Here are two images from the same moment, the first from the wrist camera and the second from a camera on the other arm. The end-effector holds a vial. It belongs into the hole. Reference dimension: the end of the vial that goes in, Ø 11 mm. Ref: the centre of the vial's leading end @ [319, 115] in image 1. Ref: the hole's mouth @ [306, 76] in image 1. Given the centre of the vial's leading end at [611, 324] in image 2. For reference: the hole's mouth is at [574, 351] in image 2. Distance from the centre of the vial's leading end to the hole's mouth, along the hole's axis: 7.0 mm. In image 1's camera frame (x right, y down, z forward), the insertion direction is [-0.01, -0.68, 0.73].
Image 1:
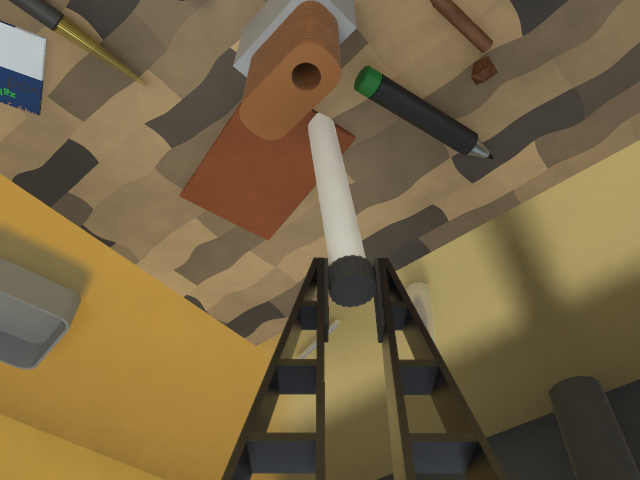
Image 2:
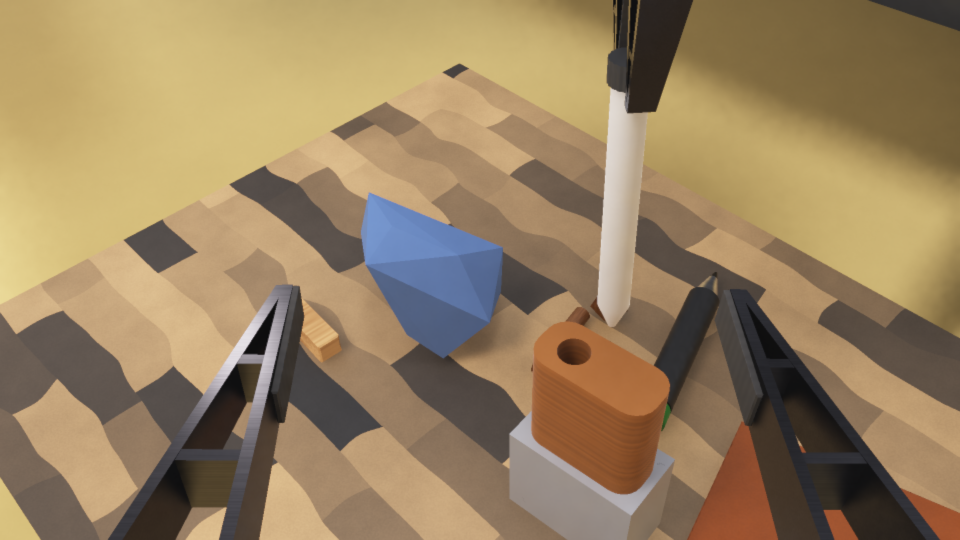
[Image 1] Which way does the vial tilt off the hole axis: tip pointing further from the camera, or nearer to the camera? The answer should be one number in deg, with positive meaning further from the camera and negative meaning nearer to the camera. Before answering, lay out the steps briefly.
Tip at [319, 115]
50 mm back along its center line: [332, 186]
If it were straight, that would be at [318, 187]
The difference has a component of 1.1 px nearer to the camera
At about 2.32 px/mm, that's 1.1 / 2.32 = 0.5 mm
Its back end leans asin(0.5 / 50) = 1° that way, so its tip points further from the camera
Answer: 1
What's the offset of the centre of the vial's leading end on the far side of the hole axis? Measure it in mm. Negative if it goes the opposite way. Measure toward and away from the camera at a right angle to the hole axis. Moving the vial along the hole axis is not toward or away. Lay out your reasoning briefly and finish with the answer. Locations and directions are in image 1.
Image 1: tip at [319, 115], hole at [306, 76]
Image 2: tip at [611, 324], hole at [574, 351]
Let g be the gap along the axis, d the offset away from image 1's camera, and s the offset to the right in image 1
s ≈ 5.7 mm
In image 1 it looks 15.1 mm out along the axis: 0.43 g + 0.9 d - 0.03 s = 15.1
In image 2 it looks 10.6 mm out along the axis: 0.65 g + 0.14 d + 0.75 s = 10.6
Solving: g = 6.8 mm, d = 13.7 mm
Answer: 13.7
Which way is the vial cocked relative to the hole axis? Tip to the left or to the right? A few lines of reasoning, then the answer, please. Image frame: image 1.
Tip at [319, 115]
50 mm back along its center line: [332, 186]
If it were straight, that would be at [318, 187]
The difference has a component of 14.3 px to the right
At about 2.85 px/mm, that's 14.3 / 2.85 = 5.0 mm
Its back end leans asin(5.0 / 50) = 6° that way, so its tip points to the left
Answer: left
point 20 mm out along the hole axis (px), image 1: [305, 100]
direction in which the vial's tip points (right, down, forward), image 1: [-0.11, -0.67, 0.73]
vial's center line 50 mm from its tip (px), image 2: [621, 206]
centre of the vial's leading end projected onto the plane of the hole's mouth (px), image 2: [610, 337]
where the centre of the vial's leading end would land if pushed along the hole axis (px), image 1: [319, 107]
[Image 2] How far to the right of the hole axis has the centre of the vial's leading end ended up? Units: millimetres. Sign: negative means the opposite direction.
12.1
